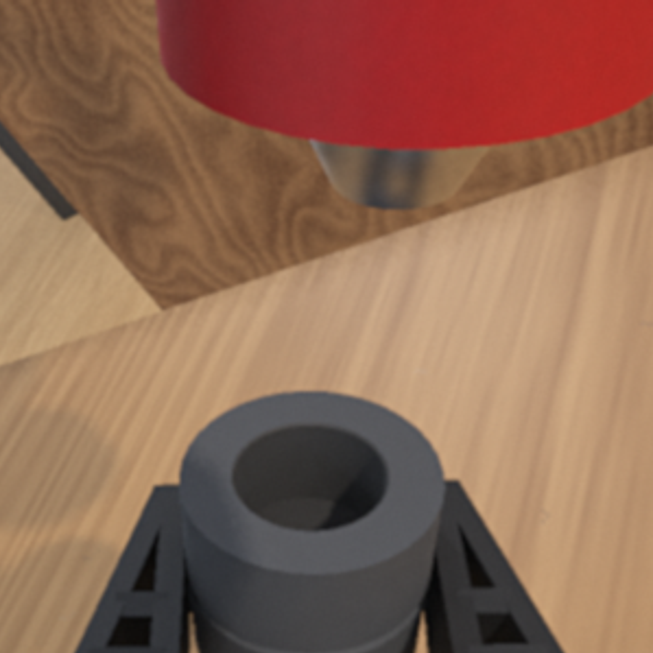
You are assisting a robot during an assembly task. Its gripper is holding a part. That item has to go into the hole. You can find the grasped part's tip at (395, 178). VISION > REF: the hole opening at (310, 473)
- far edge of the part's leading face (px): (395, 148)
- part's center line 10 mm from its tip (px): (408, 38)
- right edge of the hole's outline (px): (387, 478)
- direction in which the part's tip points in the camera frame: [0.05, 0.69, 0.72]
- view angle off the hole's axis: 46.4 degrees
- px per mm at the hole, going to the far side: 7.4
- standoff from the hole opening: 27.0 mm
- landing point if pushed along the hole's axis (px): (370, 445)
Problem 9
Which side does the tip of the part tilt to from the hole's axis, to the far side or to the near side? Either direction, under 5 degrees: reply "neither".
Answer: neither
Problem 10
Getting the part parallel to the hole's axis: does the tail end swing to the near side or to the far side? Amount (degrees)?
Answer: 0.0 degrees
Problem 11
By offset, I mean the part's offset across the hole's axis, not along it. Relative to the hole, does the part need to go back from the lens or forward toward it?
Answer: Forward toward the lens, 4.4 mm.
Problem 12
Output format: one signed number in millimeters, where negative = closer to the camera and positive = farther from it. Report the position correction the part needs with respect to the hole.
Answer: -4.4
